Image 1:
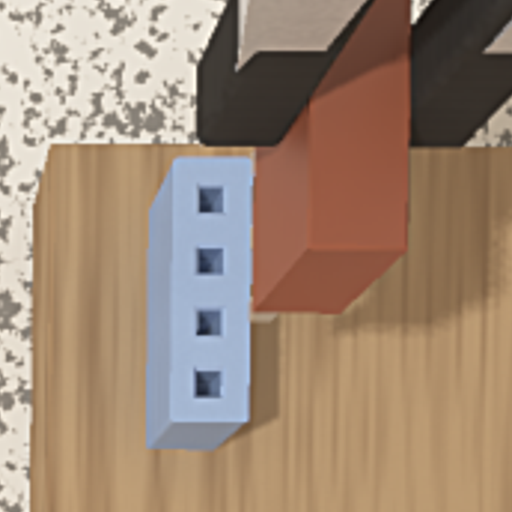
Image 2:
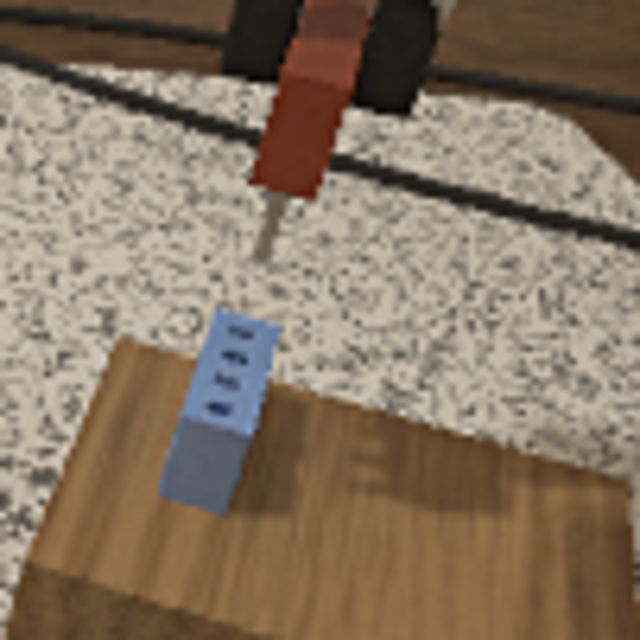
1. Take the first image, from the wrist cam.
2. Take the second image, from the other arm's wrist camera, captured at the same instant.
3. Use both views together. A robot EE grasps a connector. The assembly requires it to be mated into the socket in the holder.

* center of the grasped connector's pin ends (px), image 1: (261, 202)
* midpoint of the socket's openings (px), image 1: (211, 290)
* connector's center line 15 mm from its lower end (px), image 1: (311, 129)
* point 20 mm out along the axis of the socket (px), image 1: (261, 220)
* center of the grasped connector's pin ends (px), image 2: (271, 222)
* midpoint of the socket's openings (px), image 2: (233, 367)
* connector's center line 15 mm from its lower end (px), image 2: (303, 121)
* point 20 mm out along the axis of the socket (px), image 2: (272, 245)
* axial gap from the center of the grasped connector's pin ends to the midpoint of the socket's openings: 23 mm
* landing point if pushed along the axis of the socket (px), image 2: (227, 364)
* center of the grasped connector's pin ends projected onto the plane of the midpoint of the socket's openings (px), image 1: (203, 285)

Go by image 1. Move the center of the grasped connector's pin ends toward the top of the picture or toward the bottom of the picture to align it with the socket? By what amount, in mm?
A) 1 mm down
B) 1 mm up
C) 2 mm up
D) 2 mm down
A

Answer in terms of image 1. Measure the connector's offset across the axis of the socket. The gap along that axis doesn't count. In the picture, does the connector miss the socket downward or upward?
It misses upward in the picture.

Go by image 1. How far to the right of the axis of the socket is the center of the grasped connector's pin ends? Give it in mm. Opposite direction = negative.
-1

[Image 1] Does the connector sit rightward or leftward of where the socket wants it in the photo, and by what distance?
Leftward, 1 mm

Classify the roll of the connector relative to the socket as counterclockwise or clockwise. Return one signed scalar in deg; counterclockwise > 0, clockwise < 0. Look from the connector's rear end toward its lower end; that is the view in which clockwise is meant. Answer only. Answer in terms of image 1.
0
